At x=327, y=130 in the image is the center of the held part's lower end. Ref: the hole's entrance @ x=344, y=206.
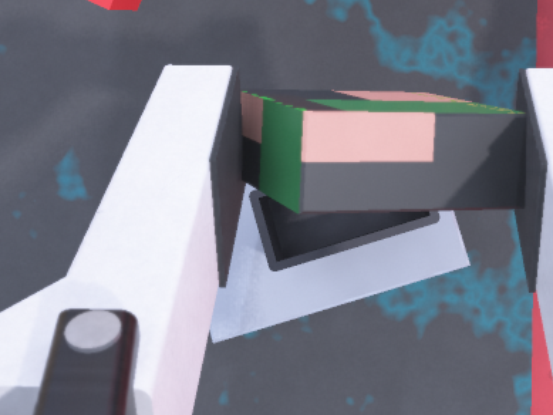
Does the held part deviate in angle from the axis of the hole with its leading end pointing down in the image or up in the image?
Up
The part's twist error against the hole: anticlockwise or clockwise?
The twist error is clockwise.
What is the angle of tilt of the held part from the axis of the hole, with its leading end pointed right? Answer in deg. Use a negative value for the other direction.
-22
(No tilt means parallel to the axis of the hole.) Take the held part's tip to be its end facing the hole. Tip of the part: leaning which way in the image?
Left
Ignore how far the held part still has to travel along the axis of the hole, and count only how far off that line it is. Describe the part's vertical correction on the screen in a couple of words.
Move it down
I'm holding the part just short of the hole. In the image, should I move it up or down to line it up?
down
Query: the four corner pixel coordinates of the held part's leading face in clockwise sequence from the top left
x=230, y=88, x=422, y=92, x=418, y=169, x=226, y=171
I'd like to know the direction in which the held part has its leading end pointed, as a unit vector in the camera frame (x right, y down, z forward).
[-0.36, -0.05, 0.93]
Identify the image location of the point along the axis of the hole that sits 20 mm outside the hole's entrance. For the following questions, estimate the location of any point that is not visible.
x=341, y=205
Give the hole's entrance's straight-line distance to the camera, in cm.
20.4 cm
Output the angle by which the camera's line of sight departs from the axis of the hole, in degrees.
1
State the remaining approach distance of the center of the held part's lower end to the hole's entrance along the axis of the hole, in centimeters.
Hard to tell from nearly end-on: probably 3.60 to 5.70 cm. A side view would help.
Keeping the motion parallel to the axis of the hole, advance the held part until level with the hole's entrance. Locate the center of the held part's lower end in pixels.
x=338, y=152
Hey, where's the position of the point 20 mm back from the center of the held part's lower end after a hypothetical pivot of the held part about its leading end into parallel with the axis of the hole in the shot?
x=321, y=117
